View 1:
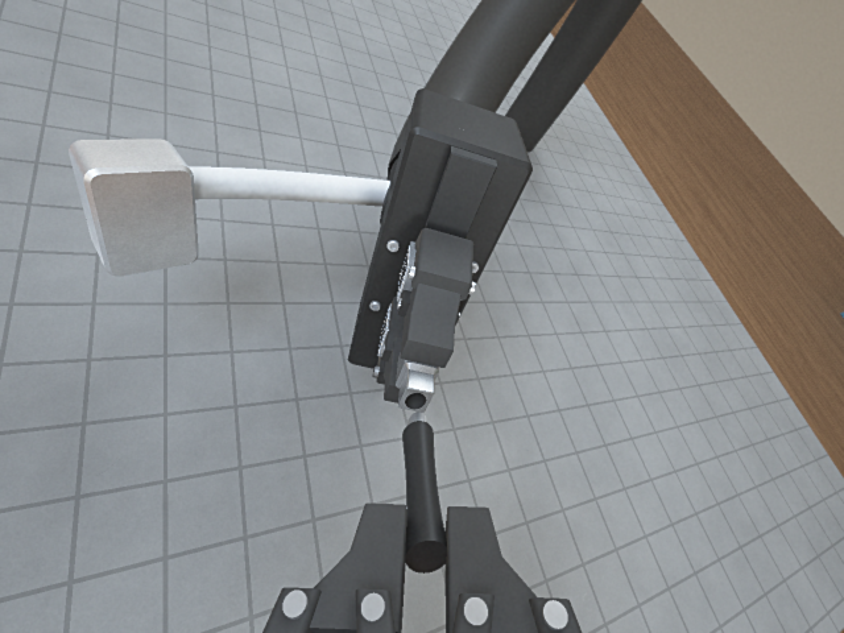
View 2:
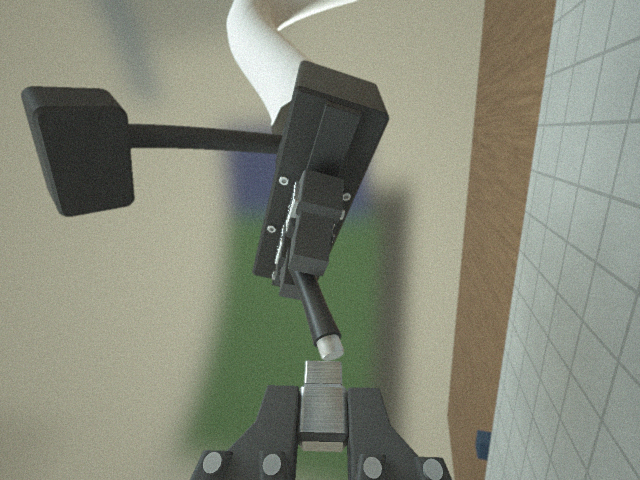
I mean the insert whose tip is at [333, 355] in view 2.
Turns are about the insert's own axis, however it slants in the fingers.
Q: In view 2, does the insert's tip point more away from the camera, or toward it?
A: Toward

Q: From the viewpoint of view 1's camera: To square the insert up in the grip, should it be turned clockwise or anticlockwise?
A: Anticlockwise
